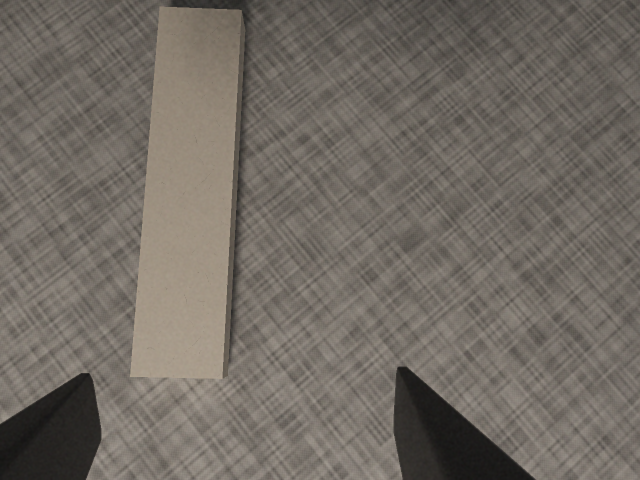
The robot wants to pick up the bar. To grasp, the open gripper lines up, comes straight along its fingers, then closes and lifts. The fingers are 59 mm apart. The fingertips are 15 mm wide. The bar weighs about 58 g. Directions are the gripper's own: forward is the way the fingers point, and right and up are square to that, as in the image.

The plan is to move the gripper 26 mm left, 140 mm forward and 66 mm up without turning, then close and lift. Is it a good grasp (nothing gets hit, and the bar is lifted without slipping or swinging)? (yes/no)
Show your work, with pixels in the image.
Open fingertips: (128, 42) and (278, 42)
Their height above the table: 9 mm
Way in: clear.
The fingers overlap it by 10 mm from their tips.
Width at the pads: 32 mm
Once gripped, the pads press on it head-on.
Weight: about 58 g
Center of mass: (193, 187)
The pads can hold that.
Answer: yes
